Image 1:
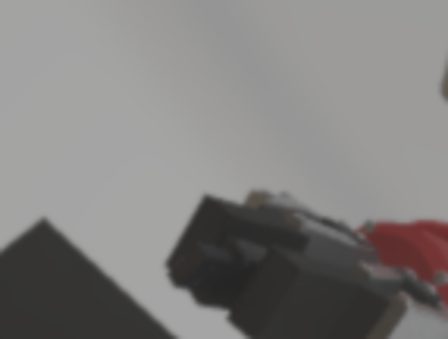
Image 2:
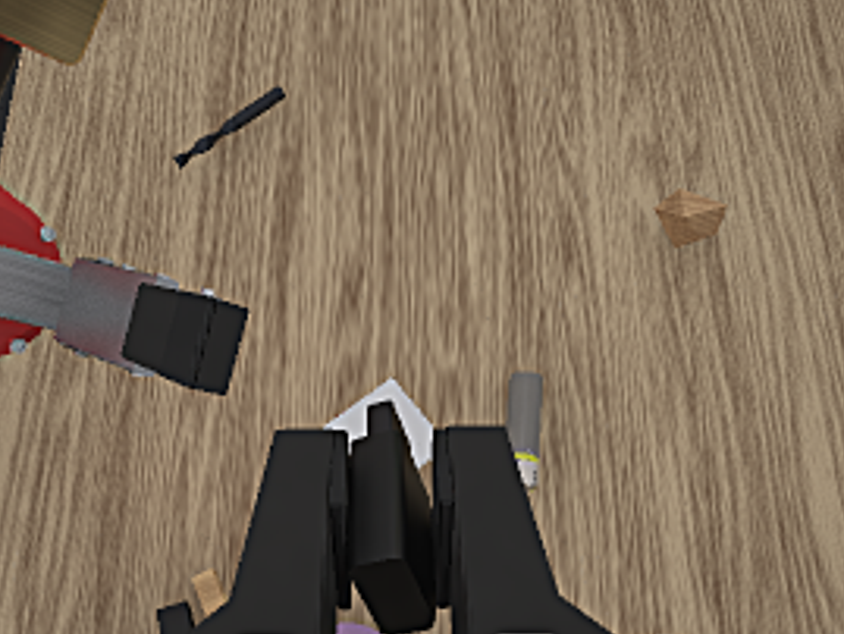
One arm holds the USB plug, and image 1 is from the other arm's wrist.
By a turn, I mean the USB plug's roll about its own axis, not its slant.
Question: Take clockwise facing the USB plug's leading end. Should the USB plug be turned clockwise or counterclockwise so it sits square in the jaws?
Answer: Counterclockwise
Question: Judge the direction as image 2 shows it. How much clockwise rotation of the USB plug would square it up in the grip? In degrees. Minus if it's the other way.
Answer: 17.2
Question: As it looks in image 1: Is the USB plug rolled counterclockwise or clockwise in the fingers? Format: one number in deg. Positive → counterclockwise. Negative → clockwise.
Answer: -17.2
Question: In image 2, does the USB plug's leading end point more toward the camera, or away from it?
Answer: Away
